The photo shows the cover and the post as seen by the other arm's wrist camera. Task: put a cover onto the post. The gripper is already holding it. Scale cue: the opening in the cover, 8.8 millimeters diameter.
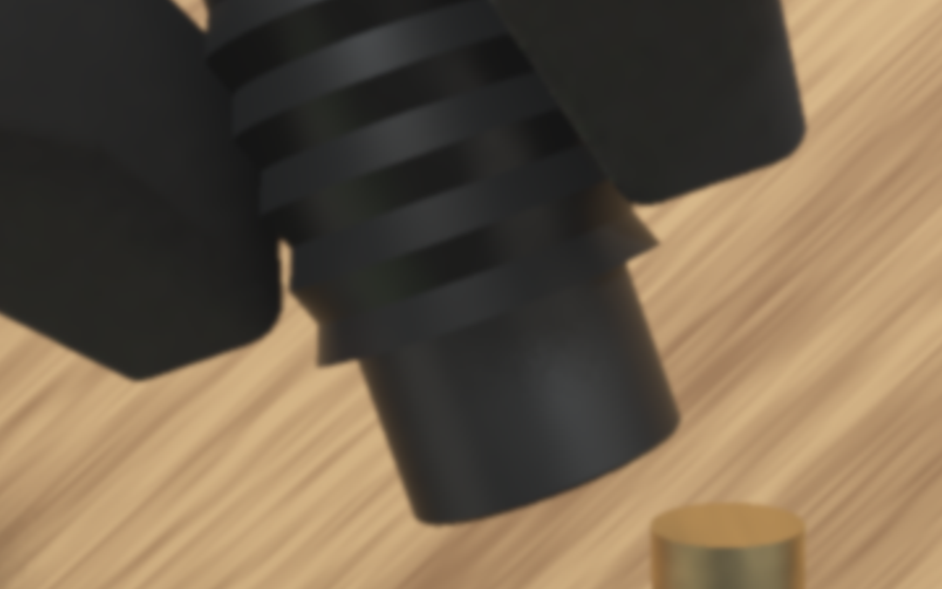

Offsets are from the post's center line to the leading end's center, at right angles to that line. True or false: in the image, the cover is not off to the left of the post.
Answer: False
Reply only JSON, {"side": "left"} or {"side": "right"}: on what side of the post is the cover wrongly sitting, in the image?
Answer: {"side": "left"}
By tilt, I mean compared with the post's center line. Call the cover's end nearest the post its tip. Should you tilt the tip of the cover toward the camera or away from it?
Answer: away
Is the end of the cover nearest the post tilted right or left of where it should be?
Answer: right
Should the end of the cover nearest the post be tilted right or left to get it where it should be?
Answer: left
